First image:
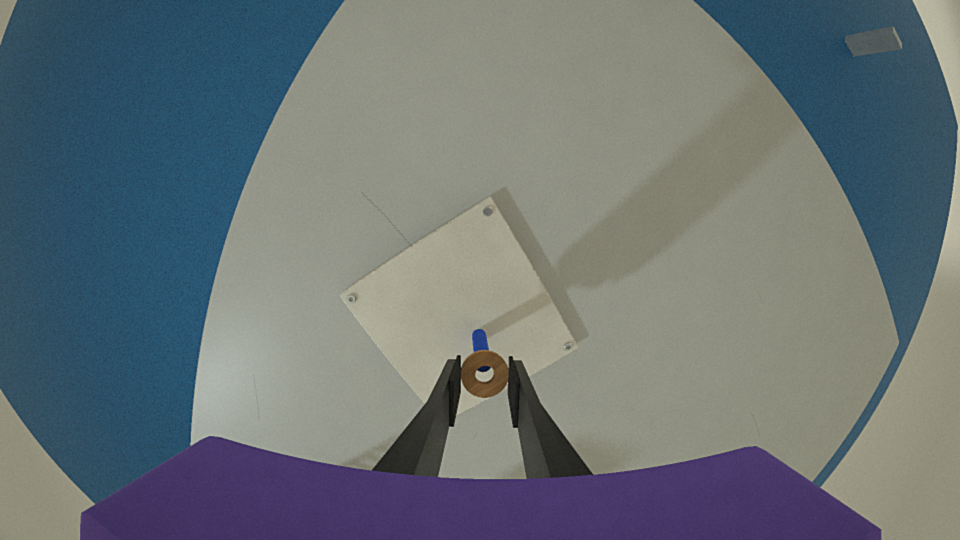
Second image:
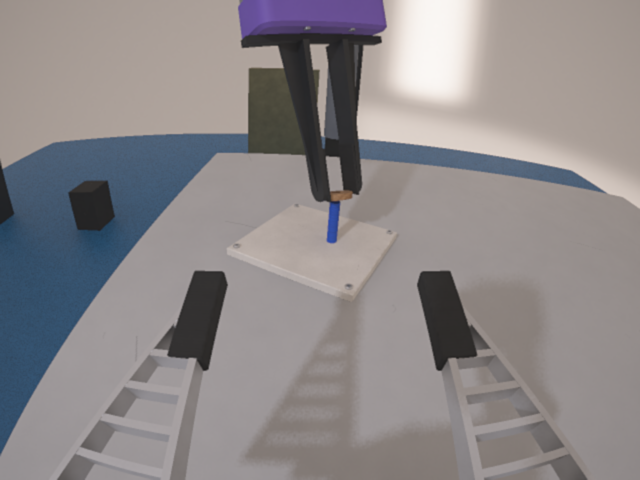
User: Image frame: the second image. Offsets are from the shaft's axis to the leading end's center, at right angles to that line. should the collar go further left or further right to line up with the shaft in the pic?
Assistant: further left

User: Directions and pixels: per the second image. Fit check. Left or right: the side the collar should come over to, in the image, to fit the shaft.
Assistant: Left

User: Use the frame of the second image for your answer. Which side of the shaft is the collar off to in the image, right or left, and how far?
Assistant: Right, 1 mm

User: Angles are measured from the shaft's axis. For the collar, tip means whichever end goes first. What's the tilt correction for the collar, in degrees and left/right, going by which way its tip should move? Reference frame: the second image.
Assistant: 9° left

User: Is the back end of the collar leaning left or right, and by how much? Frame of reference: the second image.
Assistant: Left, 9°

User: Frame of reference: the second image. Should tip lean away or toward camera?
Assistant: away

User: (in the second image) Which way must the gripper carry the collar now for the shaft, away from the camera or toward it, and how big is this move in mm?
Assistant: Away from the camera, 2 mm.

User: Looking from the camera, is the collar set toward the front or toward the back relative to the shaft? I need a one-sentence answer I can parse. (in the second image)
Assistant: It is set toward the front.
